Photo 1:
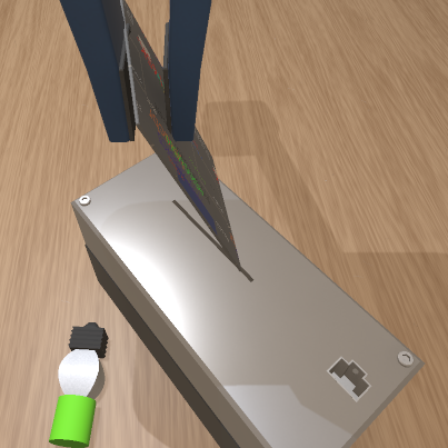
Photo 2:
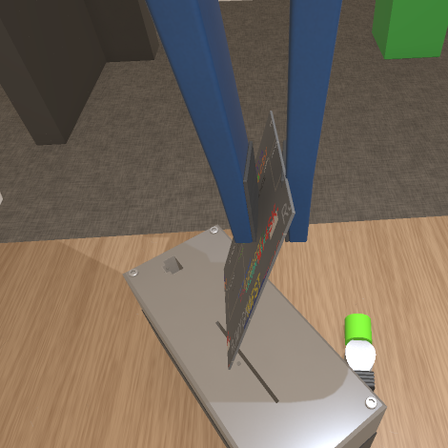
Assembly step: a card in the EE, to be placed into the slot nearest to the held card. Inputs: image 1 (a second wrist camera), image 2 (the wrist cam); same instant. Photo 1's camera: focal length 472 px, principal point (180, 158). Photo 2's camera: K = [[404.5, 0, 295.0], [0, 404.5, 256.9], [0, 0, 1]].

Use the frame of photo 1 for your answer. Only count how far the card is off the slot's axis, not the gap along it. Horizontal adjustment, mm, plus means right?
-6.0 mm
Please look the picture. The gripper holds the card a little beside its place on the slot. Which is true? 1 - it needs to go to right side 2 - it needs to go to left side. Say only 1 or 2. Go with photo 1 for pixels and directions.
2
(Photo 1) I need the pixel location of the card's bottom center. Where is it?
(225, 209)
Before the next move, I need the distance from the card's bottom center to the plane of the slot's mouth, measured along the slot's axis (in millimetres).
30.9 mm
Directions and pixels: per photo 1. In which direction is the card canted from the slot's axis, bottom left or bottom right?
Right
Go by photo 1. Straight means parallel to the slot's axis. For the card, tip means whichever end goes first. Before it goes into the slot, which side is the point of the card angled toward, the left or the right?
It's angled toward the right.
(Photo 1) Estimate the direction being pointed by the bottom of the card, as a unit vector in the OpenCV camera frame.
[0.36, 0.56, 0.75]
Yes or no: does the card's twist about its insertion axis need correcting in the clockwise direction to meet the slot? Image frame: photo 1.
No
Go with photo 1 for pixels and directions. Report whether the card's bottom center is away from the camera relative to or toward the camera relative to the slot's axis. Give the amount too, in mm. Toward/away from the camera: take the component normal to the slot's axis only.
Toward, 6.3 mm
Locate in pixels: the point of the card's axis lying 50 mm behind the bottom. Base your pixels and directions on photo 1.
(178, 133)
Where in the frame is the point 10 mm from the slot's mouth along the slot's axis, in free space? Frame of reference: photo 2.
(242, 350)
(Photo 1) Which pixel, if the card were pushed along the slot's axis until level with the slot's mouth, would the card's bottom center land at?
(223, 250)
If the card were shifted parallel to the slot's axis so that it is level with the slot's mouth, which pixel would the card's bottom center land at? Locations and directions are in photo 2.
(235, 347)
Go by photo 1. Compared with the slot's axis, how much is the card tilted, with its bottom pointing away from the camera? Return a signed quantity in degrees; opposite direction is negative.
6
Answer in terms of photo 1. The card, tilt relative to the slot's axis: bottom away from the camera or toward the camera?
Away
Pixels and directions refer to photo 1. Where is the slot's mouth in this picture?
(210, 237)
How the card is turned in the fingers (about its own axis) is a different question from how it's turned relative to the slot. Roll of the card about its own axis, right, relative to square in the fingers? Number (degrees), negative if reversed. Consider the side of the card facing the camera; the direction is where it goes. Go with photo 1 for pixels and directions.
10
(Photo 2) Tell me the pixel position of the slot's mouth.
(245, 359)
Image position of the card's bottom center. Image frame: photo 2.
(226, 314)
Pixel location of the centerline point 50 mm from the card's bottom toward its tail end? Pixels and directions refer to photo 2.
(253, 236)
